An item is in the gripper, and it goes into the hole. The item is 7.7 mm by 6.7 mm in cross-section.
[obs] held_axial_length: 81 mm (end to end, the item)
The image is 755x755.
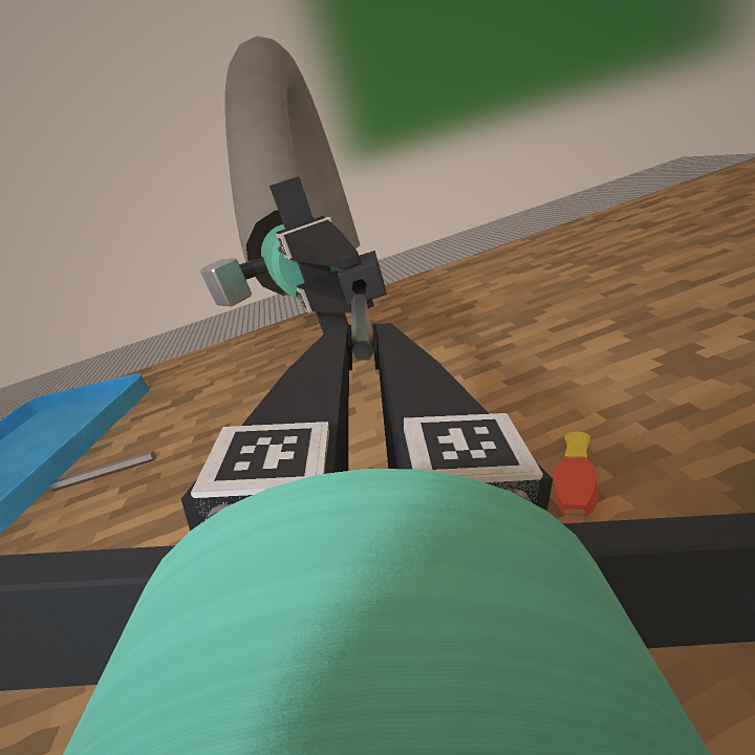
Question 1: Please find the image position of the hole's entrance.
(359, 287)
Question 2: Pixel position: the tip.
(358, 300)
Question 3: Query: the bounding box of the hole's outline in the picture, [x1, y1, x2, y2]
[351, 279, 368, 295]
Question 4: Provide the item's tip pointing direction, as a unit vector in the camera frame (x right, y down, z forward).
[-0.06, -0.37, 0.93]
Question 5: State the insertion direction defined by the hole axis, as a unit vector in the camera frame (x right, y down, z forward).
[-0.05, -0.43, 0.90]
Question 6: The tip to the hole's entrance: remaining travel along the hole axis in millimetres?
Hard to tell when looking along the axis: roughly 0 to 18 mm. A side view would help.
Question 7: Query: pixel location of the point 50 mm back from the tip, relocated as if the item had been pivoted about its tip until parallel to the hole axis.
(359, 335)
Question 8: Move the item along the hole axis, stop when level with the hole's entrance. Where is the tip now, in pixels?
(358, 294)
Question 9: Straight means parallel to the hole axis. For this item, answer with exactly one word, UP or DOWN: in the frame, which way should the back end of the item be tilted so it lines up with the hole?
DOWN
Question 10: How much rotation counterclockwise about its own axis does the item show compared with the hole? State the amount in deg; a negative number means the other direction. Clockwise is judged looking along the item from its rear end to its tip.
-15
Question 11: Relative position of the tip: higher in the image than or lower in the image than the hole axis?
Lower
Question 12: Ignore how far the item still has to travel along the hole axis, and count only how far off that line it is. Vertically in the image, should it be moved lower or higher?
Higher
